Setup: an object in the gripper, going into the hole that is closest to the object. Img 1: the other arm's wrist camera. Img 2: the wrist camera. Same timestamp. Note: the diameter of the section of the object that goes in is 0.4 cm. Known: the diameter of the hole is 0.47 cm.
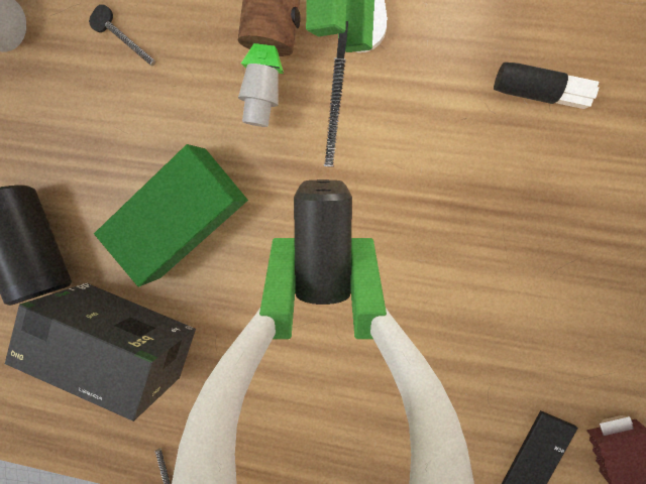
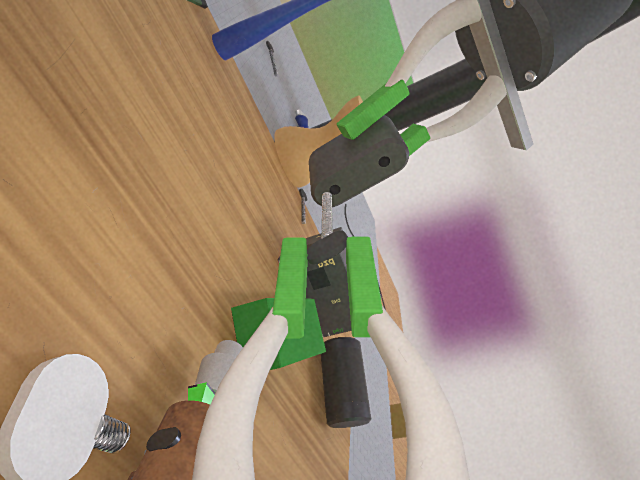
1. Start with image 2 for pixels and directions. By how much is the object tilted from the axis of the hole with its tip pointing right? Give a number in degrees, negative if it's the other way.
3.1
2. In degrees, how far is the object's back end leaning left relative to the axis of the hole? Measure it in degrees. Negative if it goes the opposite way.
3.1
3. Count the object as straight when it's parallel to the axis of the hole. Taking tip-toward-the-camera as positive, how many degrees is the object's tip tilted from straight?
-5.2 degrees
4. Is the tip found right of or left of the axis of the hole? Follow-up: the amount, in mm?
left, 3.7 mm
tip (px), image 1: (328, 166)
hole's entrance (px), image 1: (323, 182)
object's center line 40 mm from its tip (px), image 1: (342, 40)
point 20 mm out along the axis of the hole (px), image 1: (323, 120)
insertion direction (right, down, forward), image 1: [0.00, 0.97, 0.24]
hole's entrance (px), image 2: (335, 189)
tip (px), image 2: (326, 196)
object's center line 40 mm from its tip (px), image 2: (327, 248)
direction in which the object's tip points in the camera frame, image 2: [0.01, -0.51, 0.86]
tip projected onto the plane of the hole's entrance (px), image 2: (326, 190)
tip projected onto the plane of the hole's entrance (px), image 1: (328, 181)
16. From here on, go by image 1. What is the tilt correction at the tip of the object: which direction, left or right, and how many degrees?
Right, 6.0°
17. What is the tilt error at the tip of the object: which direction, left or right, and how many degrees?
Left, 6.0°
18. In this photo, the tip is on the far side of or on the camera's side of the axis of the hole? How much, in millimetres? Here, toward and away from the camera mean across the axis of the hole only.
far side, 3.2 mm
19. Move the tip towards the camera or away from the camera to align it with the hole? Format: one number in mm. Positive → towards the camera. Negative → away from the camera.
3.2
